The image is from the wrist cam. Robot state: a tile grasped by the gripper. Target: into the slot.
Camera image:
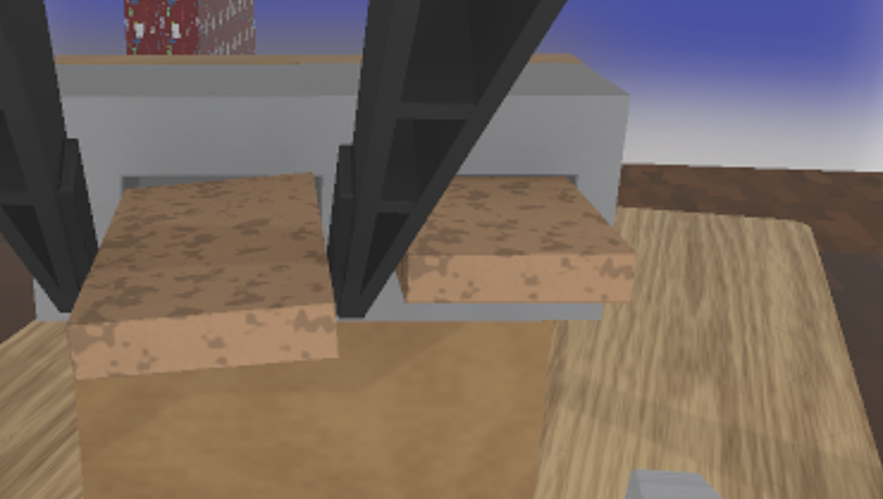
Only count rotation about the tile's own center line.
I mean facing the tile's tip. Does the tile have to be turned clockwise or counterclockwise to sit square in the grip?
Counterclockwise
